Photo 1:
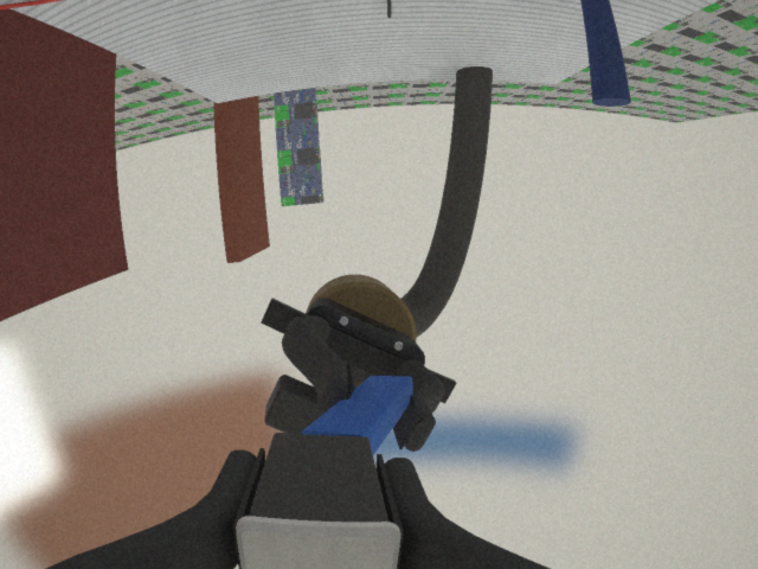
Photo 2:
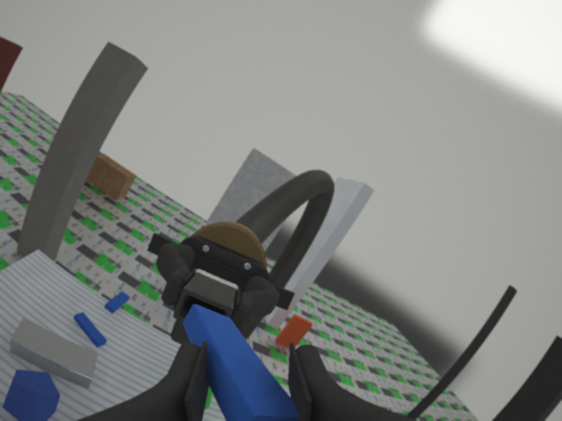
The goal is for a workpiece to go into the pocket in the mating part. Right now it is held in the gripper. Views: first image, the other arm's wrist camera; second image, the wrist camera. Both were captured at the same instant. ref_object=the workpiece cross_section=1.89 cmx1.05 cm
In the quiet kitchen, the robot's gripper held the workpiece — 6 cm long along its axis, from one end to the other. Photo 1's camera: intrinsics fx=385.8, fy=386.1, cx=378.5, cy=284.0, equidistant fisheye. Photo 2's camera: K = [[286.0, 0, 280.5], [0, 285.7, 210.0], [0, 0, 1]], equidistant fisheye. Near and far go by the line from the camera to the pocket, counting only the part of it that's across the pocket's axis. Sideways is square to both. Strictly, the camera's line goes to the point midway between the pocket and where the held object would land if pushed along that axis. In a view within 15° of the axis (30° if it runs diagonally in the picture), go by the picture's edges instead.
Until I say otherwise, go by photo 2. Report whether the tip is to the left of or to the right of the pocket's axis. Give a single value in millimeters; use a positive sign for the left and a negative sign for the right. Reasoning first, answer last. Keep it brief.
Tip at x=207, y=321, pocket at x=202, y=313
Gap along the axis ≈ 9.6 mm
Pushed straight in, it lands at x=210, y=313
Its miss has a component of 7.2 px to the right
Scale that way ≈ 2.26 px/mm
Offset = 7.2 / 2.26 = 3.2 mm
Final answer: -3.2
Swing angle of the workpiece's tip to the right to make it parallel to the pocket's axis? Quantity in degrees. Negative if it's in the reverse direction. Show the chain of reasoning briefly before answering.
Tip at x=207, y=321
50 mm back along its center line: x=258, y=406
If it were straight, that would be at x=184, y=388
The difference has a component of 77.8 px to the right
At about 3.8 px/mm, that's 77.8 / 3.8 = 20.5 mm
Its tail end leans asin(20.5 / 50) = 24° that way, so its tip points to the left
Final answer: 24
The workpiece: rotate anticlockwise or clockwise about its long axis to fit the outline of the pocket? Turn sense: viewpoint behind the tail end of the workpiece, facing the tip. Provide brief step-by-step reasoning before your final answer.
Across its tip, its midline runs from x=201, y=331 to x=213, y=311
Matched to the pocket, that would run from x=203, y=331 to x=211, y=310
So it's rolled about 8° clockwise
Final answer: anticlockwise
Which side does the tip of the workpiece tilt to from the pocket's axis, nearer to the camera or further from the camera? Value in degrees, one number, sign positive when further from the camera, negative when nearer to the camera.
-1
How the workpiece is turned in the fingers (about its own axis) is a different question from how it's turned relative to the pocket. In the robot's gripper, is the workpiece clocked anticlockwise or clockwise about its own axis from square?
clockwise
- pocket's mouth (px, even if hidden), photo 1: x=320, y=461
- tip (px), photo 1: x=332, y=449
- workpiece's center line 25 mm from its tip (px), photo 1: x=362, y=418
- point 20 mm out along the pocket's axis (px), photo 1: x=322, y=429
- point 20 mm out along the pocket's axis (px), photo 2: x=195, y=330
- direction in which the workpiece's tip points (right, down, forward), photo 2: [-0.48, -0.16, 0.86]
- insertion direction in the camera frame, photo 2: [-0.12, 0.02, 0.99]
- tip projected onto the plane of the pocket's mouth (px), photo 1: x=333, y=466
